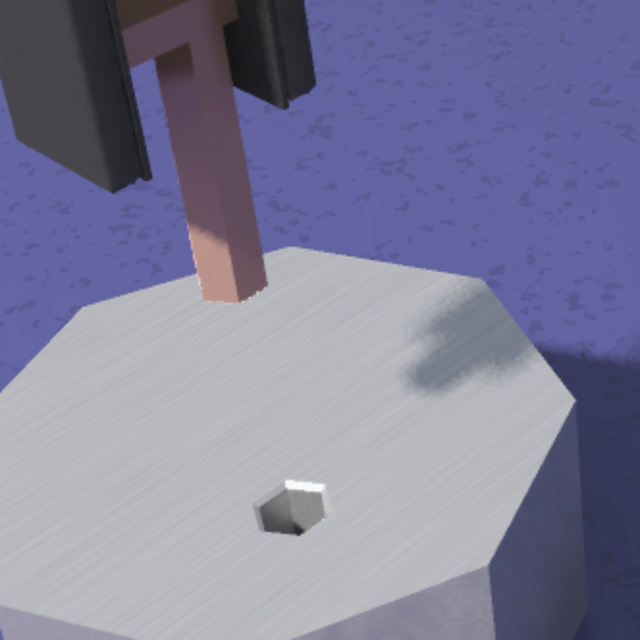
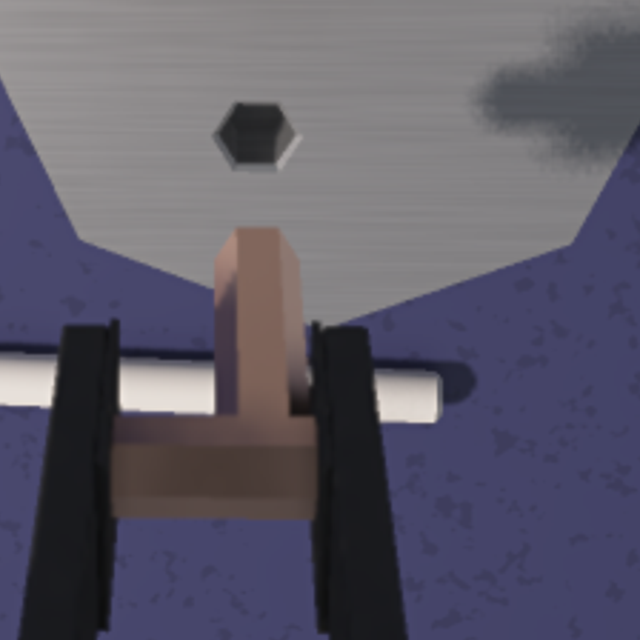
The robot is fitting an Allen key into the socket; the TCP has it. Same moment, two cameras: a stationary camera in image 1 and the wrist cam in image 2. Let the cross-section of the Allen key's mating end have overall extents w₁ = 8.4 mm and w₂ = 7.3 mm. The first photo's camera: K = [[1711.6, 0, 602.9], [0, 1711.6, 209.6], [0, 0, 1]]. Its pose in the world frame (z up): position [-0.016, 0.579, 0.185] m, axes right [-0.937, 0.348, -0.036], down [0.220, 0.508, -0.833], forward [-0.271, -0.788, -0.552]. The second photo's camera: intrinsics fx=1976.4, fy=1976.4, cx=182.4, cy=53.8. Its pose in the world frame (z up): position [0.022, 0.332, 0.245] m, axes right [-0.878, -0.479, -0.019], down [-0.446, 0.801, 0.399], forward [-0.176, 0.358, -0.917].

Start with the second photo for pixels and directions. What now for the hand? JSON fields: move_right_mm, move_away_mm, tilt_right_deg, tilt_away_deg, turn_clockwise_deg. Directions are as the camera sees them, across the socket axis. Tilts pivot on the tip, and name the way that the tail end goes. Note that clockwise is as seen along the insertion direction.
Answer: {"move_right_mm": 0.4, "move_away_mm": 2.7, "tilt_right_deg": 0, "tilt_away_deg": 0, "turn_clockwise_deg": 0}
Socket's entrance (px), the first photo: [292, 507]
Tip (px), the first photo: [233, 286]
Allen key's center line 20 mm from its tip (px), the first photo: [205, 135]
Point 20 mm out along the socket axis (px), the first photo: [269, 381]
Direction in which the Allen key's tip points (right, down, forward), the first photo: [0.04, 0.83, 0.55]
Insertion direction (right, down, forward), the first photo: [0.04, 0.83, 0.55]
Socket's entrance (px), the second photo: [257, 136]
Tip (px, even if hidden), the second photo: [256, 257]
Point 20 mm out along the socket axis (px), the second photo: [260, 219]
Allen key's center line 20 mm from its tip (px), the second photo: [260, 366]
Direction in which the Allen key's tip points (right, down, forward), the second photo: [0.02, -0.40, 0.92]
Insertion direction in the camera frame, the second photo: [0.02, -0.40, 0.92]
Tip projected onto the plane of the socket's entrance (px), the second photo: [252, 115]
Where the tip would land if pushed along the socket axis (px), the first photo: [275, 500]
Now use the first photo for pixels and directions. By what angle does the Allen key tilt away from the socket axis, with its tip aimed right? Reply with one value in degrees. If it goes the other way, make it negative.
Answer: 0
